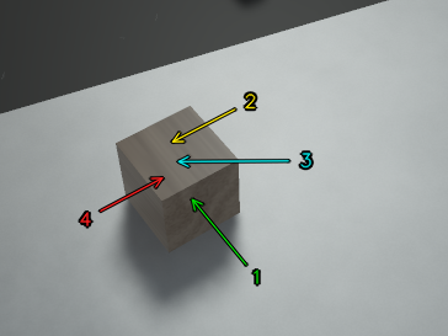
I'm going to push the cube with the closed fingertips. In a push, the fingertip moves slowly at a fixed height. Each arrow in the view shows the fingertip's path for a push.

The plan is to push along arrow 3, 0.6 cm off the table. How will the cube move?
It slides, and turns counterclockwise by about 30° (seen from above).
